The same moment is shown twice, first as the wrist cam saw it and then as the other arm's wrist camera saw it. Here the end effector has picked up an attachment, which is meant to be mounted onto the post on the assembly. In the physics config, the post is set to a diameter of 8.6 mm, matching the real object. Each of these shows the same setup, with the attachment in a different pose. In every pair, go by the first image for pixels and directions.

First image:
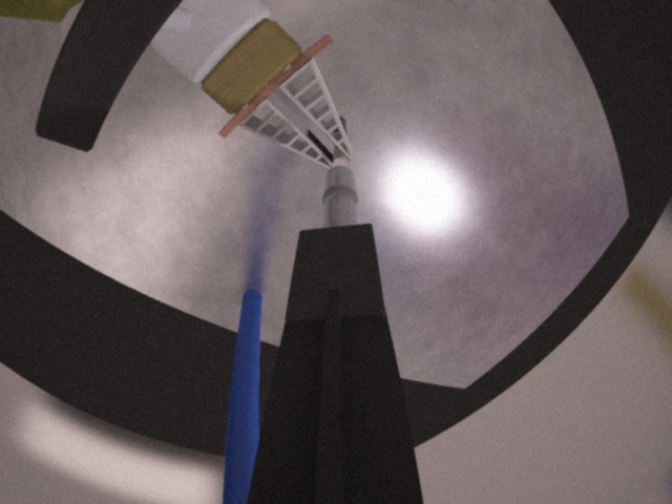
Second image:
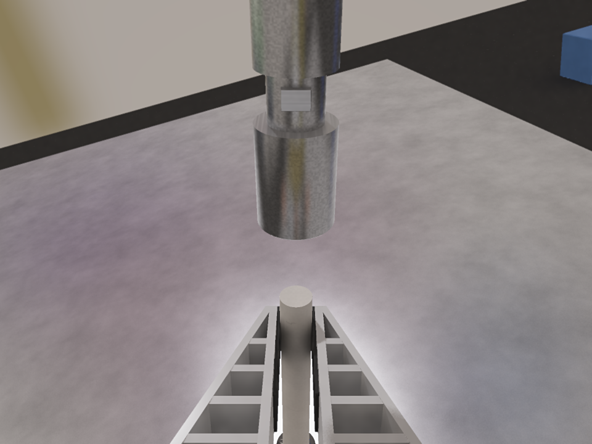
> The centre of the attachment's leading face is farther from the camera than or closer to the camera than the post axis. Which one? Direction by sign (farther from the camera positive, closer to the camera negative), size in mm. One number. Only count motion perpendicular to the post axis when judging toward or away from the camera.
0.0
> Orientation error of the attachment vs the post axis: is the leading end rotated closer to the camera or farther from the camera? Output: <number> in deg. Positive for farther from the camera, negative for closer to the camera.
0
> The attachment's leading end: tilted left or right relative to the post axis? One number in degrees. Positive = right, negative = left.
0

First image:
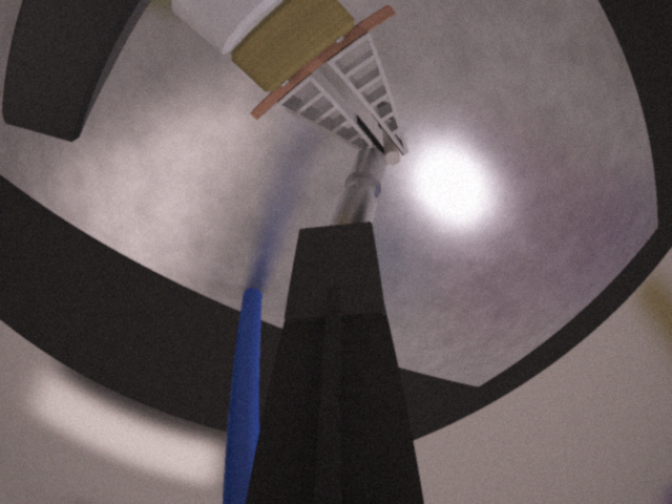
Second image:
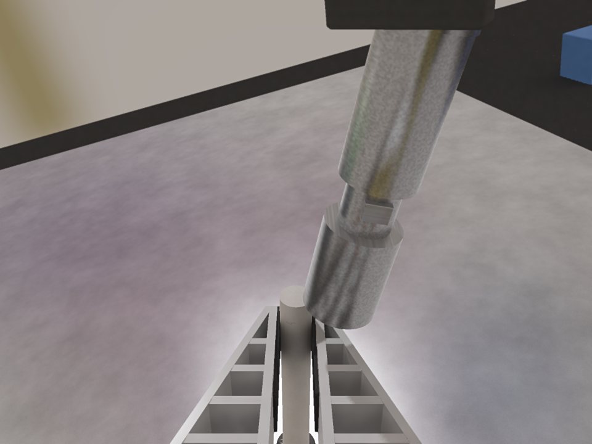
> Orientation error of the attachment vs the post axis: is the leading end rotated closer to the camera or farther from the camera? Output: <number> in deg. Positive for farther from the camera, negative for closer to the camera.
-5
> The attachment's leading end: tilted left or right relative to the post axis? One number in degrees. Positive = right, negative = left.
10

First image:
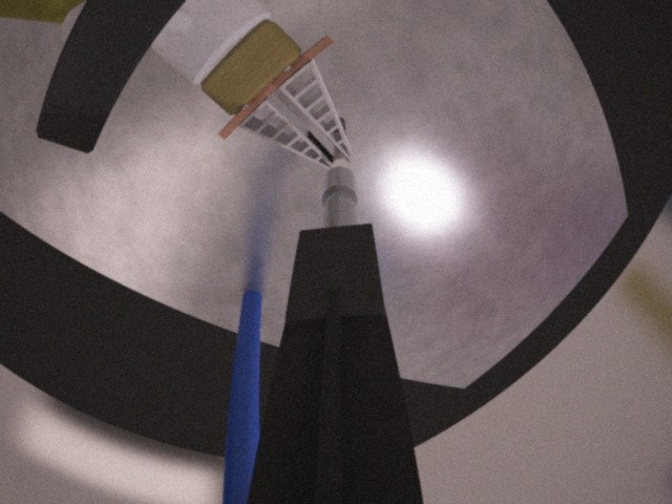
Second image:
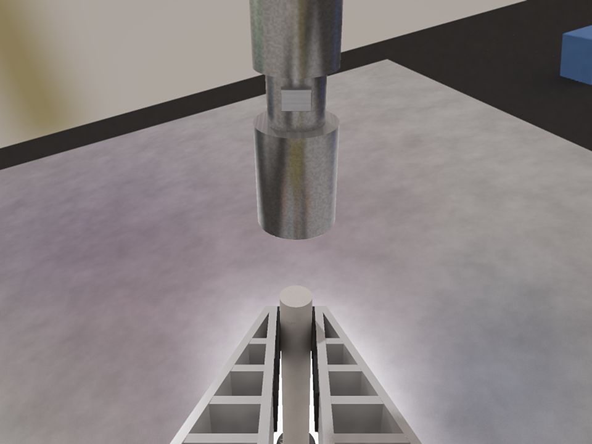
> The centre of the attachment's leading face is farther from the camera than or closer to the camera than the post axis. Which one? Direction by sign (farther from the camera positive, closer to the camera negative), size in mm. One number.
-0.1
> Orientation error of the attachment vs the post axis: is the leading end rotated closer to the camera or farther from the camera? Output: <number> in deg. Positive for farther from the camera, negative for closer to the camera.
0
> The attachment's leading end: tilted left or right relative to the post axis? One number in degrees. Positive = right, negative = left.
0
